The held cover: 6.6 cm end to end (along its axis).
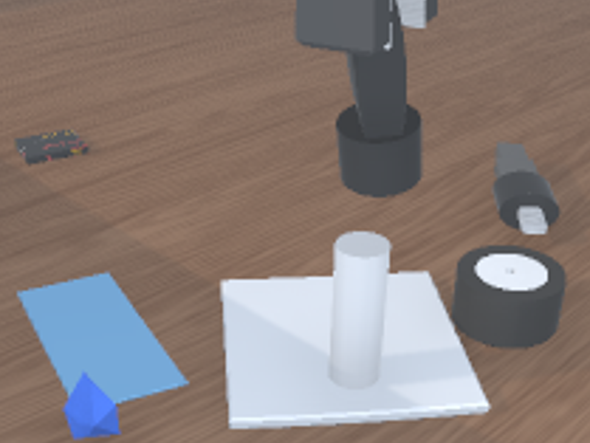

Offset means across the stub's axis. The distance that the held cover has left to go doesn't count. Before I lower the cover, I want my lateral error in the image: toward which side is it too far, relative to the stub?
The right.
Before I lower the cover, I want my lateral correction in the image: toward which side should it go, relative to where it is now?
The left.
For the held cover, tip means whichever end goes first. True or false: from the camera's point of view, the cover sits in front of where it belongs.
False
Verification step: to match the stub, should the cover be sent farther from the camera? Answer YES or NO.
NO
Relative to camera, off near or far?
Far
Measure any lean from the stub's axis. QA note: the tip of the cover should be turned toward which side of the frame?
Left
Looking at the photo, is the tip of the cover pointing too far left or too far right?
It's pointing too far right.
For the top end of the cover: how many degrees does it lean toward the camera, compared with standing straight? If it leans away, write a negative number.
+11°
